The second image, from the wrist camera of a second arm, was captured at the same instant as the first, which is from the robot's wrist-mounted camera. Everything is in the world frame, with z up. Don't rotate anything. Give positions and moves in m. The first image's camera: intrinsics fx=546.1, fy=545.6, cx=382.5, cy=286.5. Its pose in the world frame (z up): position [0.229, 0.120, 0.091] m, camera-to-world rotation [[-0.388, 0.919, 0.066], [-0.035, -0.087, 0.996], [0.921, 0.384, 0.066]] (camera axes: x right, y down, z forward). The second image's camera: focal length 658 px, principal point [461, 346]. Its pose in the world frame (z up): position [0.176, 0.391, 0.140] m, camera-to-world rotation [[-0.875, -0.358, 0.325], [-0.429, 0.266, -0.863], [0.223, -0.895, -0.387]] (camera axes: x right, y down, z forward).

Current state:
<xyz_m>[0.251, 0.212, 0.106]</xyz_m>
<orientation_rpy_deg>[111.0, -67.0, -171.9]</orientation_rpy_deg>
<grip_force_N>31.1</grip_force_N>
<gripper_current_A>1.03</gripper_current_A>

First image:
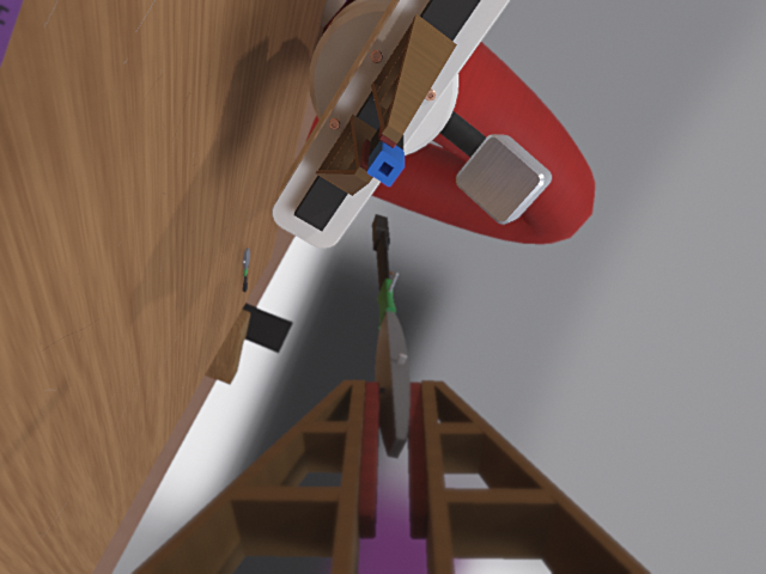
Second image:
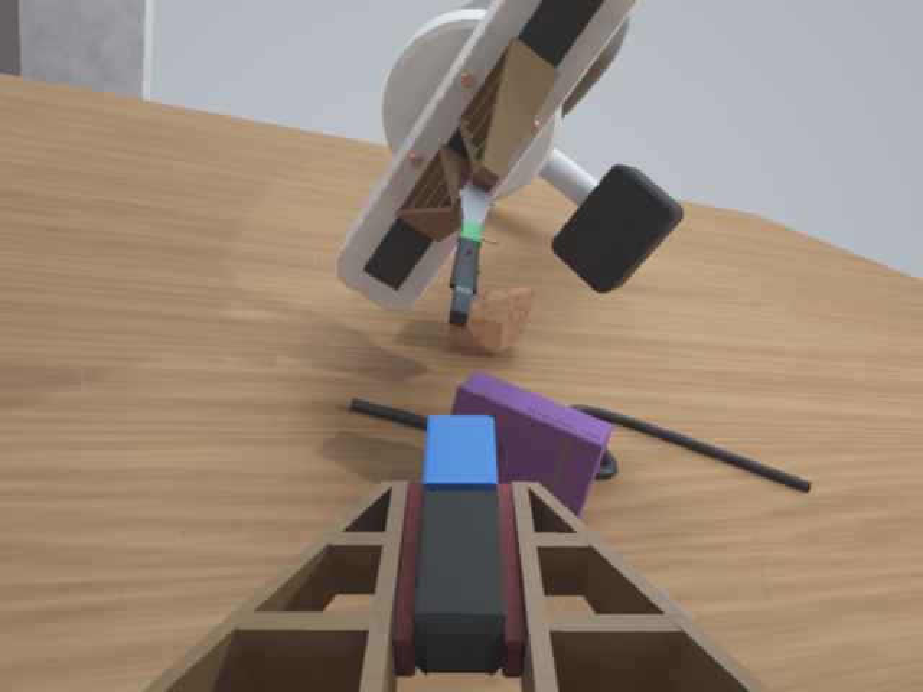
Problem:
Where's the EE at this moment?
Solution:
[0.251, 0.212, 0.106]
